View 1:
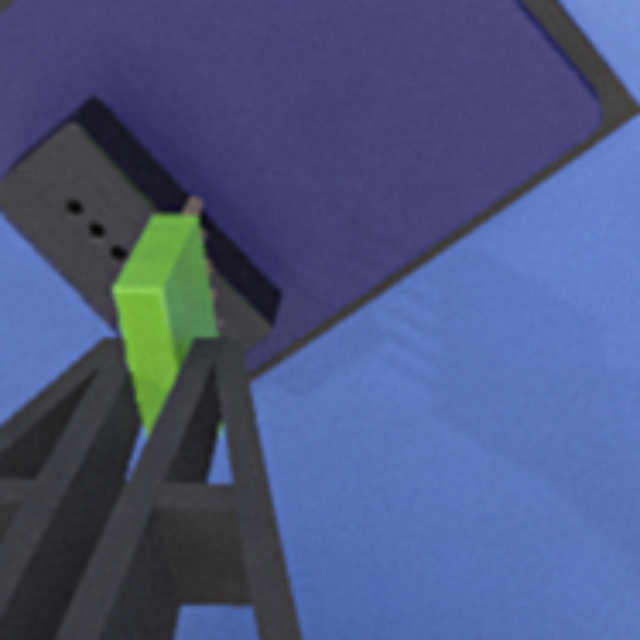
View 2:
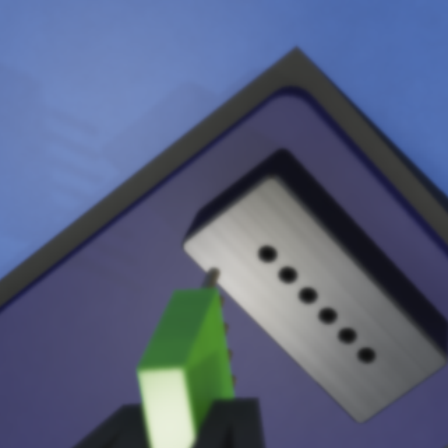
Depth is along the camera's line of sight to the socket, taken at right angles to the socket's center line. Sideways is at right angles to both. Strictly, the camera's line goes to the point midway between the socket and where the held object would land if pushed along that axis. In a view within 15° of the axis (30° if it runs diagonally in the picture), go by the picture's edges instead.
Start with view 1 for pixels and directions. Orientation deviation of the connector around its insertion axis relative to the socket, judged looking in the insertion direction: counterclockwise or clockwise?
clockwise

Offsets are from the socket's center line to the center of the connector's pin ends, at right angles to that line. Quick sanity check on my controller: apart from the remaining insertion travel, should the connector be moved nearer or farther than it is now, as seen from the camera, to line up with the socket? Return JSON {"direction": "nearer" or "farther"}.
{"direction": "farther"}

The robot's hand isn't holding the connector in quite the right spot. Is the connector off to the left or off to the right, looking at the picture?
It's off to the right.
